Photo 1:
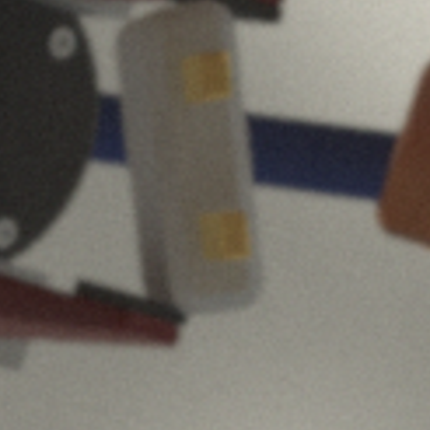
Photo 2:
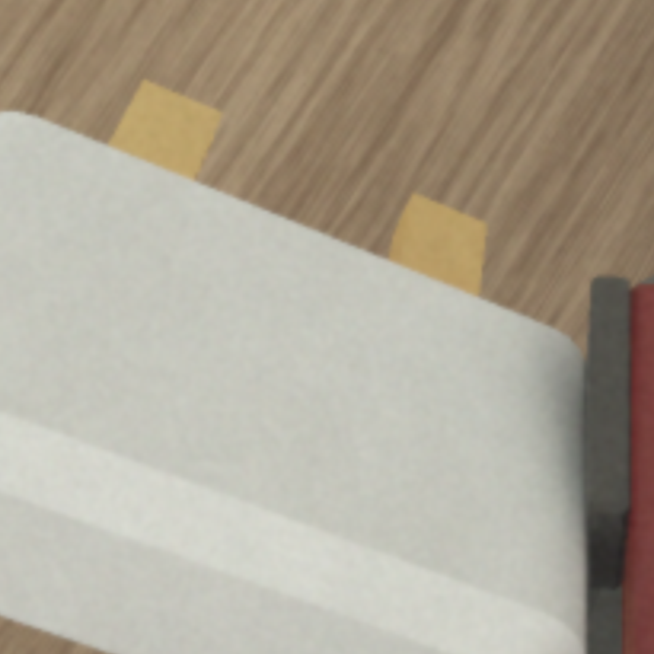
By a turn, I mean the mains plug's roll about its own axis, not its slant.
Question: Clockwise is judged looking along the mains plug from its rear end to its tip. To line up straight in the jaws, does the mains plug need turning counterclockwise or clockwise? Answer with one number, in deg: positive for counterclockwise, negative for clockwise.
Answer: +23.9
